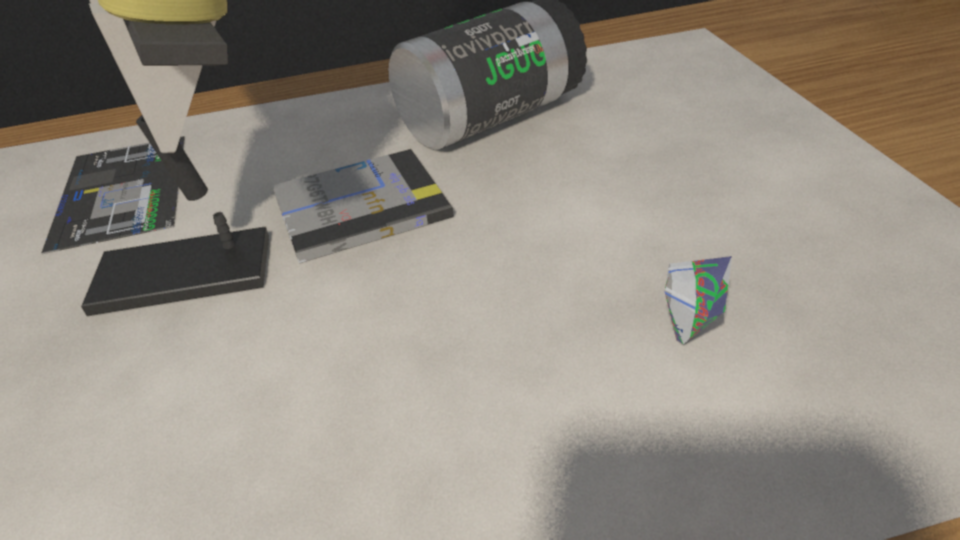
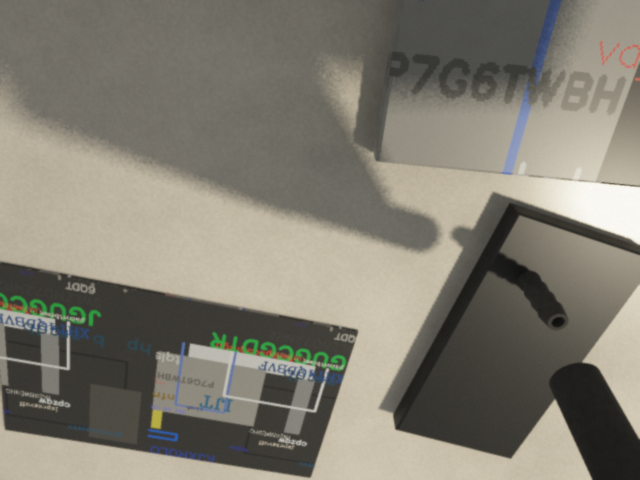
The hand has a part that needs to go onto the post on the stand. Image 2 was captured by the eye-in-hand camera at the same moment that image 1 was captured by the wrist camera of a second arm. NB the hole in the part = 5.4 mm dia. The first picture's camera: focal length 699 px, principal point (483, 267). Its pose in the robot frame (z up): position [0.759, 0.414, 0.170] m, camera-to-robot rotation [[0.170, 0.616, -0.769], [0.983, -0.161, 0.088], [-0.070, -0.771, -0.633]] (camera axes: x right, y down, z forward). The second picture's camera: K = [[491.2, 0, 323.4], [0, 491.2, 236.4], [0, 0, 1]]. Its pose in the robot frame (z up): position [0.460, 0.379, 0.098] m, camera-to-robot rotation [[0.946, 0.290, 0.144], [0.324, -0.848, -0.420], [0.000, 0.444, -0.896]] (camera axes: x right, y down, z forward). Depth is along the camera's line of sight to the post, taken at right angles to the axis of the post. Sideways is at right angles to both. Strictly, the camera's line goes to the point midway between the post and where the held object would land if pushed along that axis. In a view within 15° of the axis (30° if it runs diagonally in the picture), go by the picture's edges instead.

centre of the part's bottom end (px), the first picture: (197, 194)
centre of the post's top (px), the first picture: (217, 214)
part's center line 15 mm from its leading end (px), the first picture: (177, 162)
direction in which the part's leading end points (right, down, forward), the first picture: [0.21, 0.70, 0.69]
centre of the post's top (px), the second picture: (558, 322)
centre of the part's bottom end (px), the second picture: (573, 377)
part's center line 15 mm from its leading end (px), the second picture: (615, 459)
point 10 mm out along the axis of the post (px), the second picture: (582, 356)
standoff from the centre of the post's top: 0.0106 m
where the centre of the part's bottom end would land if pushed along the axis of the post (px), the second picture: (549, 339)
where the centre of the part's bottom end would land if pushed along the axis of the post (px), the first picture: (206, 216)
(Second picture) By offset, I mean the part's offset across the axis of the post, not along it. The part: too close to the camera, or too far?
Too far
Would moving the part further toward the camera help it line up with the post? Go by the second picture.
Yes
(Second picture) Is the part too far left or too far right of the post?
left
